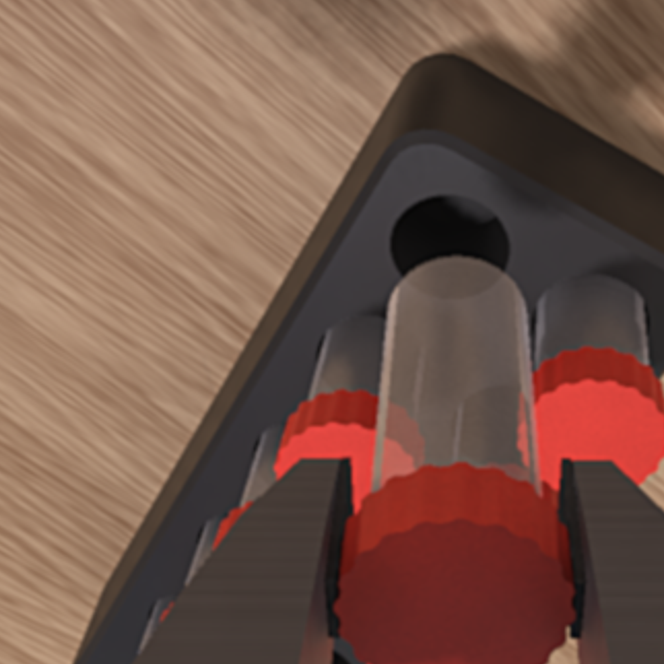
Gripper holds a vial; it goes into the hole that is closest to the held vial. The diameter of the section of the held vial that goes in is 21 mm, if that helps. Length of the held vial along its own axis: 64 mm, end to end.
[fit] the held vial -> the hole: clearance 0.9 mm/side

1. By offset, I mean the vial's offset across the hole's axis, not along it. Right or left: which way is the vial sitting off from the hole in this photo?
right
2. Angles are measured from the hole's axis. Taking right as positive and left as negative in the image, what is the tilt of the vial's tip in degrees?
-3.5°
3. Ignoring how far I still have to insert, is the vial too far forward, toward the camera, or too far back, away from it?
It's too far forward.
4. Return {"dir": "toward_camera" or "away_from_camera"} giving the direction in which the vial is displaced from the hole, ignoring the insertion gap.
{"dir": "toward_camera"}
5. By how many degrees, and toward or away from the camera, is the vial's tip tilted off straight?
4.2 degrees, away from the camera.
